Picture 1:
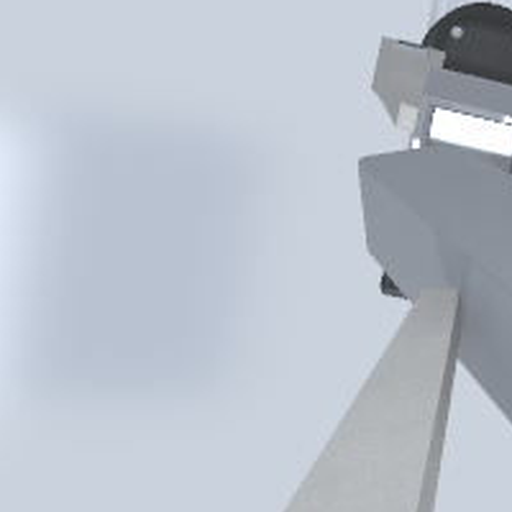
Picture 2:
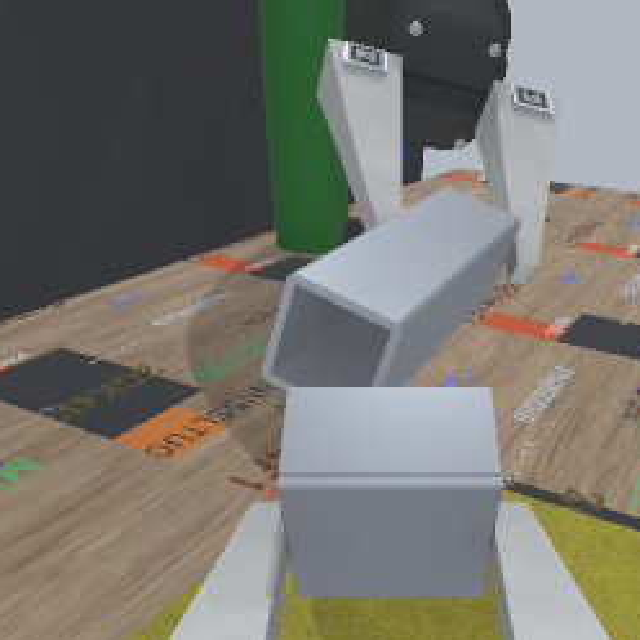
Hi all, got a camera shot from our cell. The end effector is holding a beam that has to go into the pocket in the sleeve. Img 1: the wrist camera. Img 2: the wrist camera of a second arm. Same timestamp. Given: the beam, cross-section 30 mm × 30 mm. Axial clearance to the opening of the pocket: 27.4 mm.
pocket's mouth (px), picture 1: (469, 161)
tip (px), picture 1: (412, 198)
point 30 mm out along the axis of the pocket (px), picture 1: (459, 211)
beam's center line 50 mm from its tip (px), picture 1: (474, 248)
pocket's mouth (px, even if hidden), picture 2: (389, 448)
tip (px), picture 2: (328, 353)
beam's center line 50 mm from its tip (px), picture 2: (404, 291)
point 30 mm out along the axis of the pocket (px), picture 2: (389, 347)
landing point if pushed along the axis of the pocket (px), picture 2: (321, 445)
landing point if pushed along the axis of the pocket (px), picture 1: (425, 153)
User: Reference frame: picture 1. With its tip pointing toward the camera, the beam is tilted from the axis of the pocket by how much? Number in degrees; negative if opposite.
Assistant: -23
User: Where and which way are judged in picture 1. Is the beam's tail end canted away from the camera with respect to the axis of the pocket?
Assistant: no
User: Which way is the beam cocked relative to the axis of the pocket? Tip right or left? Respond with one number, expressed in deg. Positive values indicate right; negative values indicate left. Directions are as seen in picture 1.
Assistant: -22
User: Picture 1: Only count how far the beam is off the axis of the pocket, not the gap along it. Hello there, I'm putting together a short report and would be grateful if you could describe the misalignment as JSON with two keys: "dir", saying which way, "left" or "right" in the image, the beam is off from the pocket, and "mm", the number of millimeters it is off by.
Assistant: {"dir": "left", "mm": 14.4}
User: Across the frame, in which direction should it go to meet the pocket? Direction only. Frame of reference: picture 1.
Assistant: right
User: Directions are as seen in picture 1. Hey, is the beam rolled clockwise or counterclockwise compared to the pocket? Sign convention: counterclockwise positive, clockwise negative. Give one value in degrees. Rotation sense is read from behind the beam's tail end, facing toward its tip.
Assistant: 14
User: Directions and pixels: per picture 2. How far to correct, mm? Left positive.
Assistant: -14.4 mm
